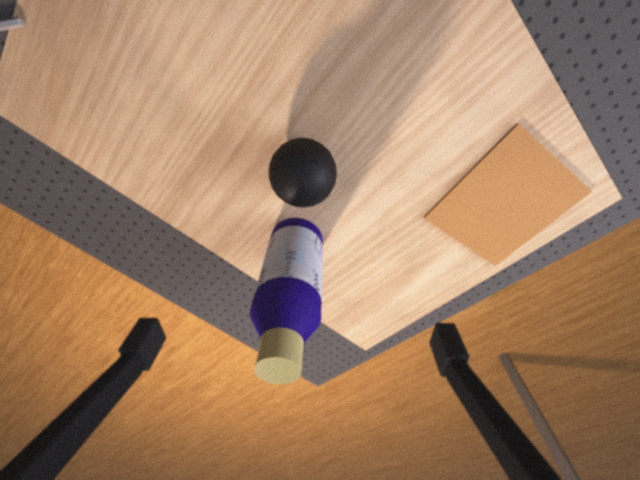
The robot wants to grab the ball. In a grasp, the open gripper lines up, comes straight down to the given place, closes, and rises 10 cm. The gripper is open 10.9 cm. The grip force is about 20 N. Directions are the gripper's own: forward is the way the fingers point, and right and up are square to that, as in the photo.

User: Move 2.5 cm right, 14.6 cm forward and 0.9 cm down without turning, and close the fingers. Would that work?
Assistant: No.

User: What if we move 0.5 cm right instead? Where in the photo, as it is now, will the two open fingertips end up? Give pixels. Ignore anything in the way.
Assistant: (175, 328) and (444, 333)
